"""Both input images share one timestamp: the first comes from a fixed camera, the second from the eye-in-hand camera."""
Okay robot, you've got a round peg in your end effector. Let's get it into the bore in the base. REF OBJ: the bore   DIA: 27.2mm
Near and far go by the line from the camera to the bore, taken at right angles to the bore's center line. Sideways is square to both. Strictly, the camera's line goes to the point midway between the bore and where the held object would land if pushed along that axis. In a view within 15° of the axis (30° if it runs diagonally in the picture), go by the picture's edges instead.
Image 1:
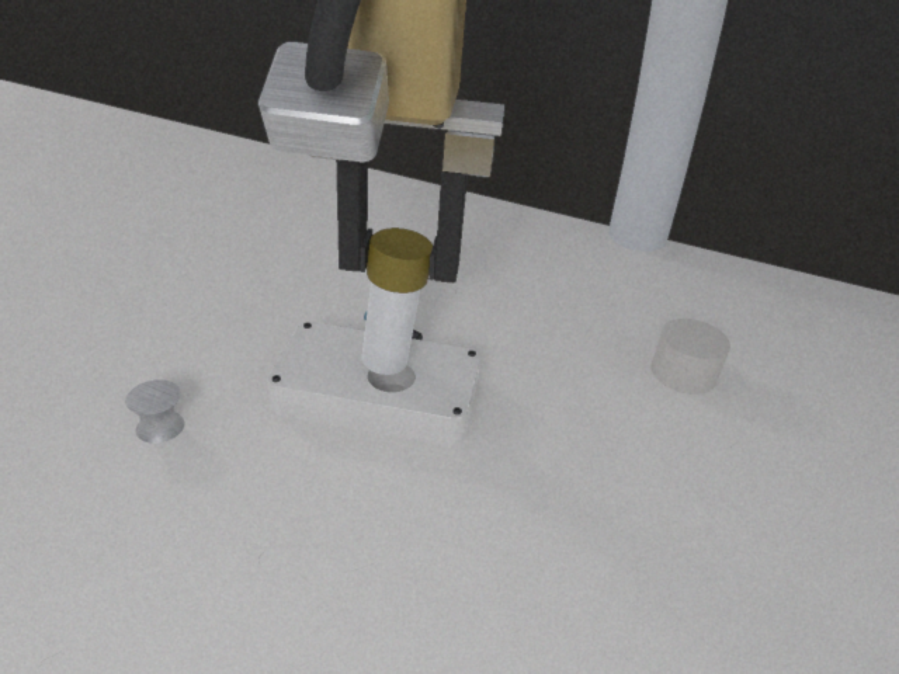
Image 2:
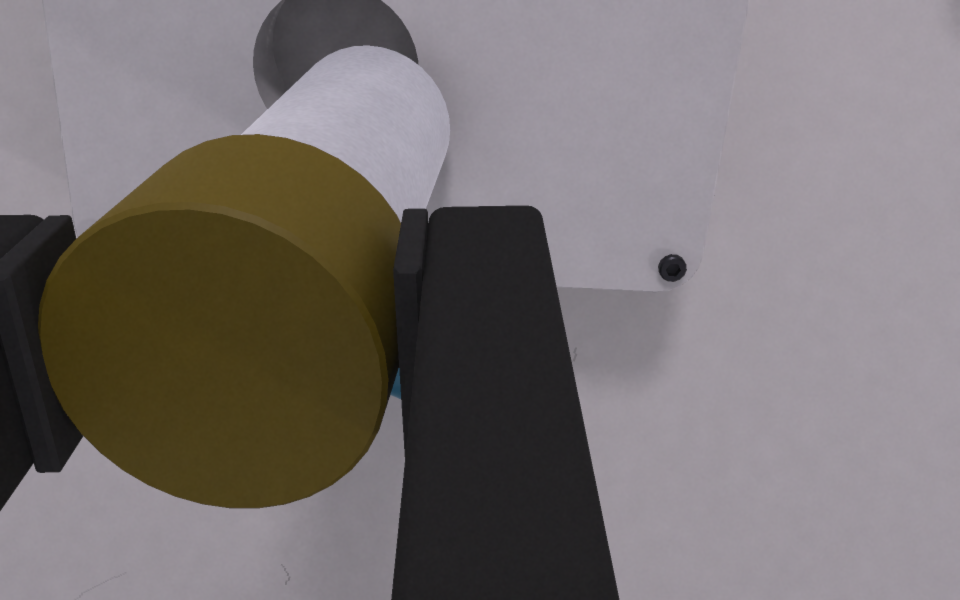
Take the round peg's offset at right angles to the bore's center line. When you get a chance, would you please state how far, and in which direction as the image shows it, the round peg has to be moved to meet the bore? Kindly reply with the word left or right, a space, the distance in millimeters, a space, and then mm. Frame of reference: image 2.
left 8.7 mm
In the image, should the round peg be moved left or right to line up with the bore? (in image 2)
Left
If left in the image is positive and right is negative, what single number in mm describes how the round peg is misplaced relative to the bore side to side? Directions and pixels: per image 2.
-8.7 mm
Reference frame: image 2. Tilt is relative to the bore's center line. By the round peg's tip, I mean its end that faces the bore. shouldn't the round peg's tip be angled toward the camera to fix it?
no
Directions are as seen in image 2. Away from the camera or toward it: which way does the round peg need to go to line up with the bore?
toward
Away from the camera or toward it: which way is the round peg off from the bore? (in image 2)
away
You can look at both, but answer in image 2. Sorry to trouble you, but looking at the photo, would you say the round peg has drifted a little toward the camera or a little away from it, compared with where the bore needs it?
away
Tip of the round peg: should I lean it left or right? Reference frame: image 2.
Left.
